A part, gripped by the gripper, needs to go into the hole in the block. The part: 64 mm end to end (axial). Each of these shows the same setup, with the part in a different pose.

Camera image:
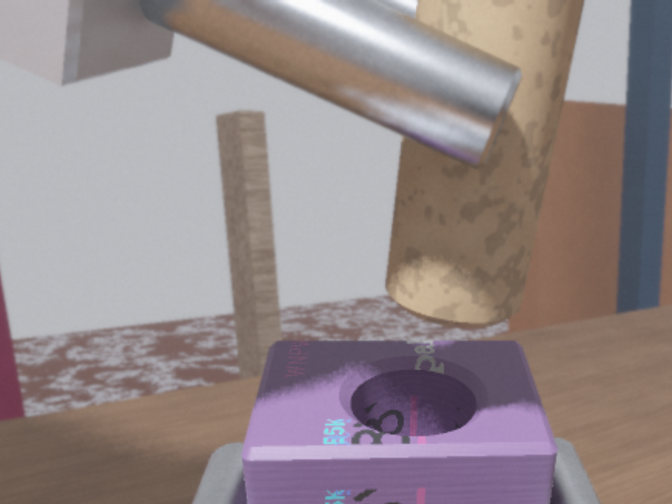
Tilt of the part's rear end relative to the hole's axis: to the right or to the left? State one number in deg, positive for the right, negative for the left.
5.8

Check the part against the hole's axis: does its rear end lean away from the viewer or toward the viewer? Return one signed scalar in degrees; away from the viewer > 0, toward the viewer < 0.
2.8
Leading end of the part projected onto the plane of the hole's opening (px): [447, 399]

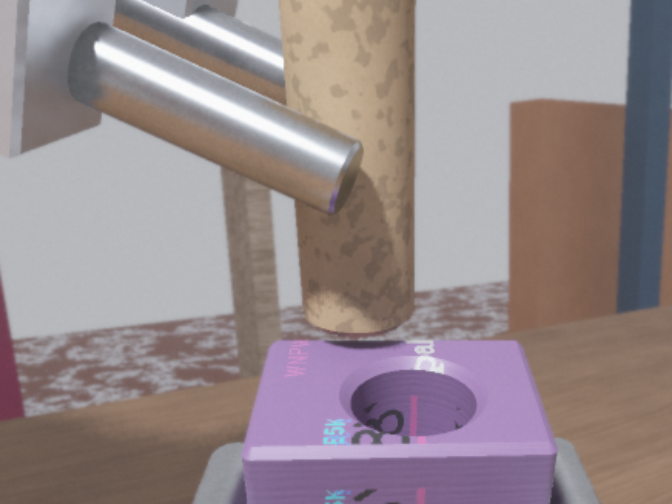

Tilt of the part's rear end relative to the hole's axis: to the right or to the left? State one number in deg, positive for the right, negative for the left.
-0.8

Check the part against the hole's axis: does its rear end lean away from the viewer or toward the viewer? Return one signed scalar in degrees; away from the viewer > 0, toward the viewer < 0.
1.4
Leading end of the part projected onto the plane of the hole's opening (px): [359, 327]

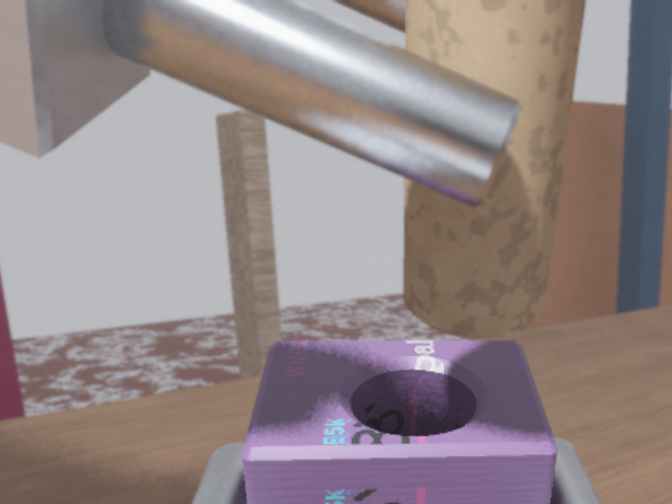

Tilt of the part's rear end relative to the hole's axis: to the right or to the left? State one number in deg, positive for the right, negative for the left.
0.0

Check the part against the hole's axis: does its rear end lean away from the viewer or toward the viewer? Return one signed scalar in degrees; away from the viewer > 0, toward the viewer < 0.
-3.4
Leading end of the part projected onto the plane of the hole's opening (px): [466, 411]

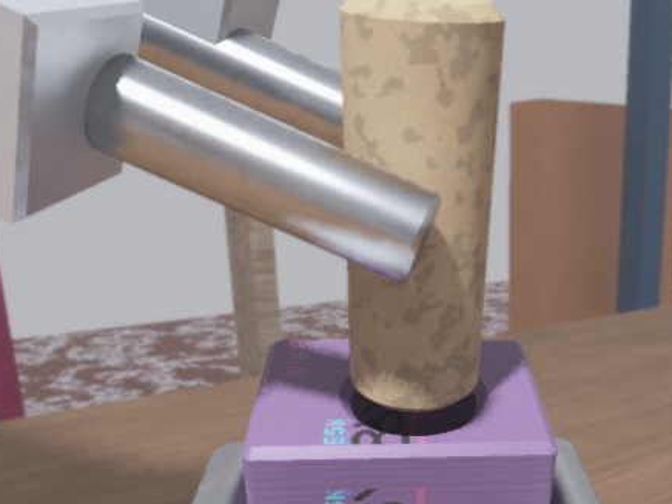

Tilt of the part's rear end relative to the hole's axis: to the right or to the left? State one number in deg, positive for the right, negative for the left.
0.0

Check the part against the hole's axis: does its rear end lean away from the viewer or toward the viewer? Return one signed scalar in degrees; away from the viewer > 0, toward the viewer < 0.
0.0
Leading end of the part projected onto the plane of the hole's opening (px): [414, 392]

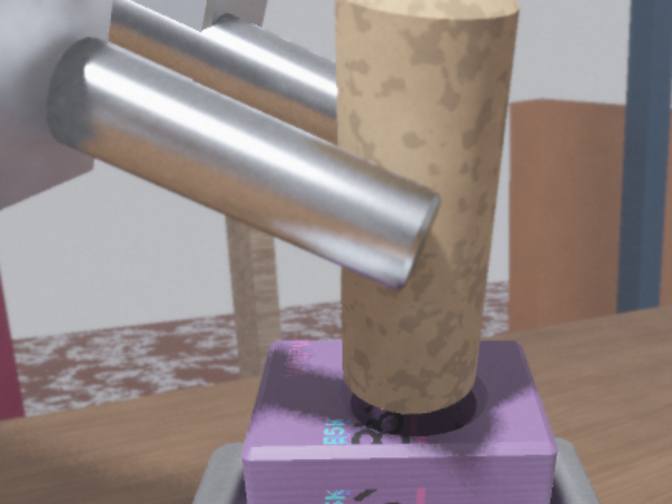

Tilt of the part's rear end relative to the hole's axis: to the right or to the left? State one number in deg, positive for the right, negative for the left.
1.4

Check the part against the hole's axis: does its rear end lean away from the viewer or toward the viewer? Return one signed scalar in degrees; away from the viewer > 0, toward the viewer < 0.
-6.9
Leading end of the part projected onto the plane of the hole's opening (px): [408, 404]

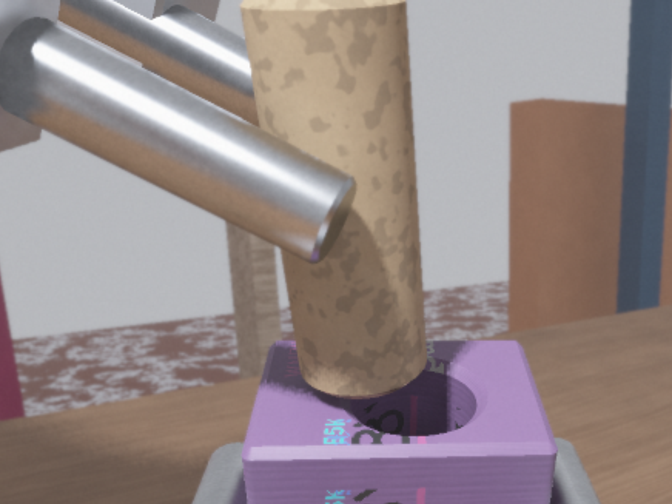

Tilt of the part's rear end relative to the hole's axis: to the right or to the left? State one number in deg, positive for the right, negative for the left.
-4.5

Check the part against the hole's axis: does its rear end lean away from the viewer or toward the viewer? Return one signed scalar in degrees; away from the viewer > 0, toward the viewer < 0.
-0.4
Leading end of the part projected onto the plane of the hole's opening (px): [365, 383]

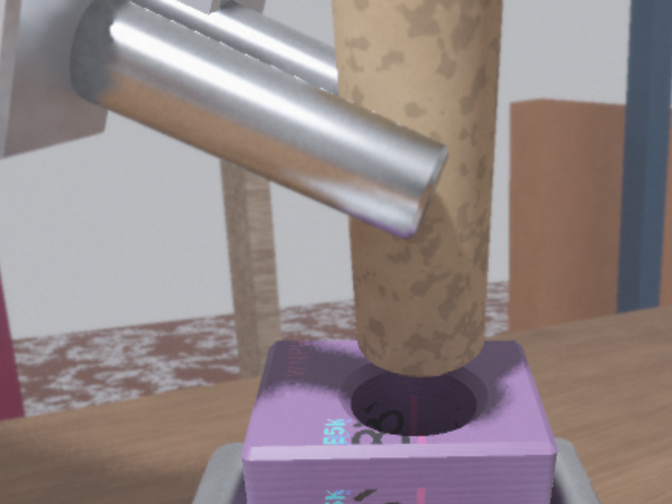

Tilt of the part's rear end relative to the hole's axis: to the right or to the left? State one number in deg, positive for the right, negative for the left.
-1.8

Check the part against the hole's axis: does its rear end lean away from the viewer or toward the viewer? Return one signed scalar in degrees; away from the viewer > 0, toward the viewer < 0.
-7.2
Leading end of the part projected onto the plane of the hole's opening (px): [420, 380]

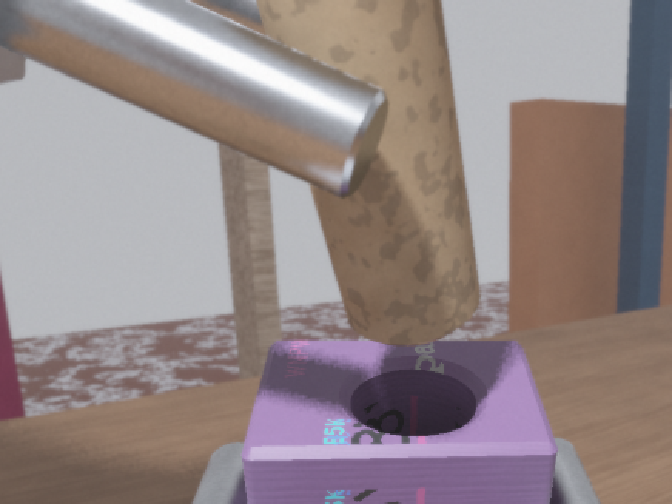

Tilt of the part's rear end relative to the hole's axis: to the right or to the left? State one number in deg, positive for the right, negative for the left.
-10.6

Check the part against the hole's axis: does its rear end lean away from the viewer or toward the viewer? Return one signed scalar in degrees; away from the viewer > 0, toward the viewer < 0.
-9.8
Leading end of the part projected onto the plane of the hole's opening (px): [413, 392]
